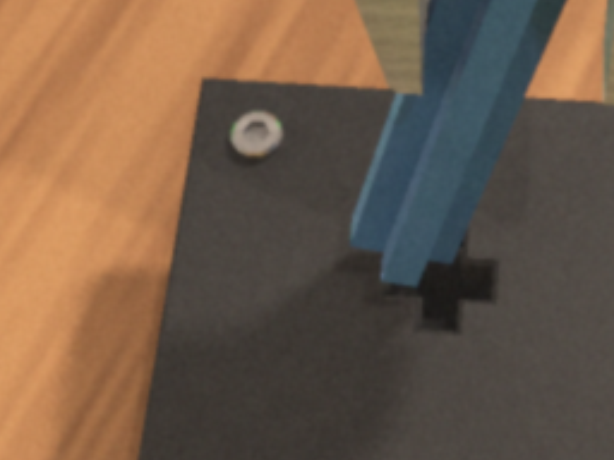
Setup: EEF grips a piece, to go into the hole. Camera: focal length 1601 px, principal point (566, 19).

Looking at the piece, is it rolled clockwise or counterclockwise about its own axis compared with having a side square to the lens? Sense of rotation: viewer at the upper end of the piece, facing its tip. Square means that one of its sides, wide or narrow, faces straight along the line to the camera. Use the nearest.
counterclockwise
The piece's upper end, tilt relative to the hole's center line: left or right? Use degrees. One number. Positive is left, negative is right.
-16
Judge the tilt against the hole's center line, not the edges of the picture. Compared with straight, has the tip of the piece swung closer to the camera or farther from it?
closer
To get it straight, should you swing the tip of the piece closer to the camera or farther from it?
farther
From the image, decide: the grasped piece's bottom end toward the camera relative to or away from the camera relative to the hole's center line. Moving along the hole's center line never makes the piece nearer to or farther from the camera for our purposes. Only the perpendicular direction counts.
away
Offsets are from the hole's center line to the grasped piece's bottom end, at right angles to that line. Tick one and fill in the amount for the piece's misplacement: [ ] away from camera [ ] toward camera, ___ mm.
Away from camera, 1.2 mm
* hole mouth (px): (441, 279)
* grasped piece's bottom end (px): (400, 244)
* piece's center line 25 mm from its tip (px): (485, 29)
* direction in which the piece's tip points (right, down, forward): [-0.30, 0.67, 0.68]
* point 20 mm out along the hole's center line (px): (437, 181)
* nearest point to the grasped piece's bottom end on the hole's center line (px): (440, 255)
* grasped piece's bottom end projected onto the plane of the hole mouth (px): (403, 268)
